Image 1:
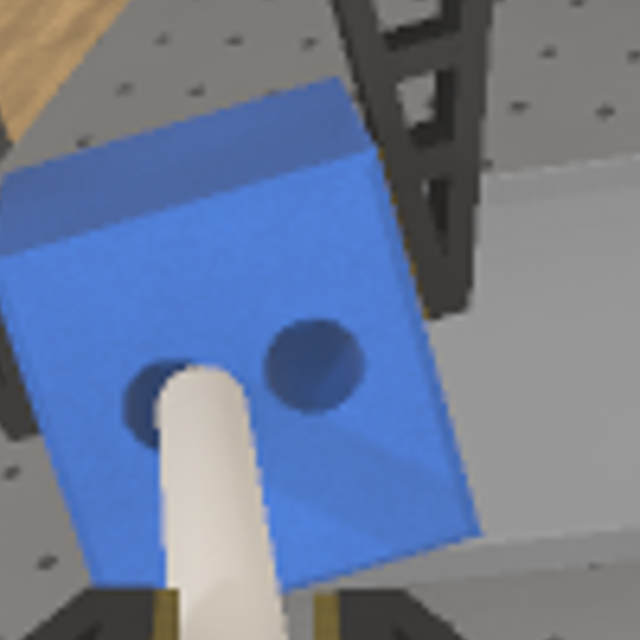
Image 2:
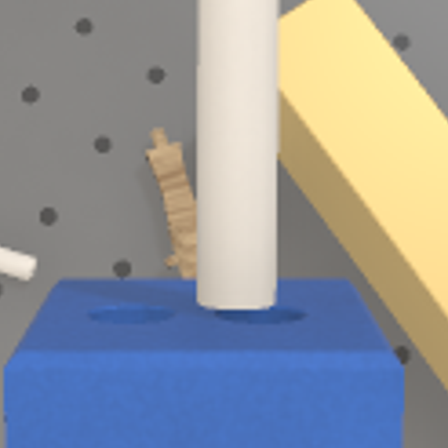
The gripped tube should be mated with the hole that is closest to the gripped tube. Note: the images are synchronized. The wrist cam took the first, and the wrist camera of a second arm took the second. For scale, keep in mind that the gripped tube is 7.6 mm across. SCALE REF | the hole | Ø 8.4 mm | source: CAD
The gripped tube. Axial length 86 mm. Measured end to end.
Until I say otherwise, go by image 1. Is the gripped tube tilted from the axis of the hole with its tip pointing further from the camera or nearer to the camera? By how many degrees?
0°
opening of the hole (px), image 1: [173, 408]
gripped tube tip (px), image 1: [202, 409]
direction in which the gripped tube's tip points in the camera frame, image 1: [-0.08, -0.28, 0.96]
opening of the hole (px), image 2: [261, 313]
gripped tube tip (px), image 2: [236, 301]
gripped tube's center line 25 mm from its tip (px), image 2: [238, 41]
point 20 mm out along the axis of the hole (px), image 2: [262, 106]
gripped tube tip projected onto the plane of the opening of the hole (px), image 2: [236, 312]
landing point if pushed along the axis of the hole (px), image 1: [201, 404]
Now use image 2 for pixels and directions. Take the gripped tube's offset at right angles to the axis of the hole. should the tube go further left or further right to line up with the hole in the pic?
further right
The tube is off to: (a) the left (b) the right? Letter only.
a
